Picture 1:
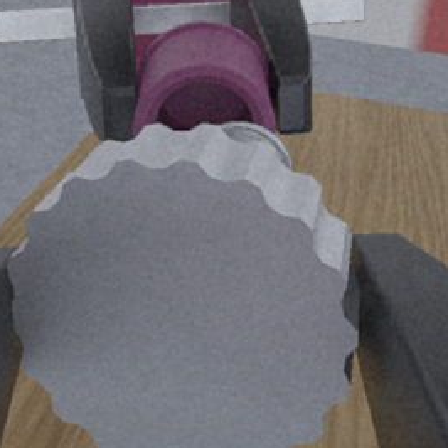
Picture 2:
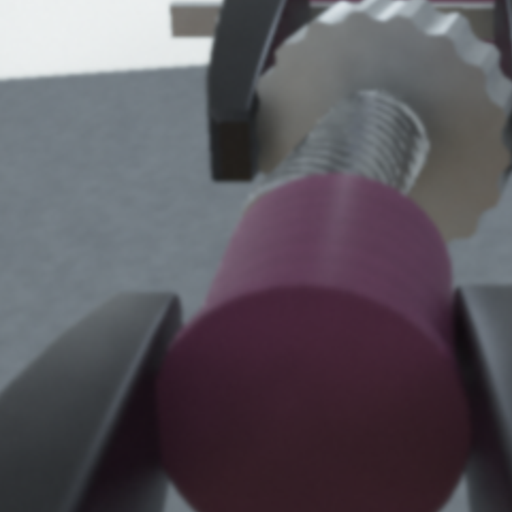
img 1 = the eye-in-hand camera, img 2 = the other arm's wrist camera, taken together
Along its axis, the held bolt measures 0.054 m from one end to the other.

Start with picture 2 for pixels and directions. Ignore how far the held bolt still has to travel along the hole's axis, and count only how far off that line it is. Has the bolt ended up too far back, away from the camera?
Yes

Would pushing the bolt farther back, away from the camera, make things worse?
Yes

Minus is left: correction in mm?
6.5 mm

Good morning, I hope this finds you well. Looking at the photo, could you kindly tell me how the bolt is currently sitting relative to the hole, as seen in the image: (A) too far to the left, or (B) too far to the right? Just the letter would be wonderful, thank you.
A

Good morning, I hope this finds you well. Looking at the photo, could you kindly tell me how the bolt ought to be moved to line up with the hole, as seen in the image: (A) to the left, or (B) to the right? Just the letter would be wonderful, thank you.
B

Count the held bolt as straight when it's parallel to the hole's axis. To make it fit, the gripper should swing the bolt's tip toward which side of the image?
Right

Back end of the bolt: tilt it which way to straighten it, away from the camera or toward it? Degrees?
Away from the camera, 4°

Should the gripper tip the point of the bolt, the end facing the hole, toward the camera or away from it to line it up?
Toward the camera

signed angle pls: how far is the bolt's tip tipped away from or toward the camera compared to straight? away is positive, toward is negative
+4°
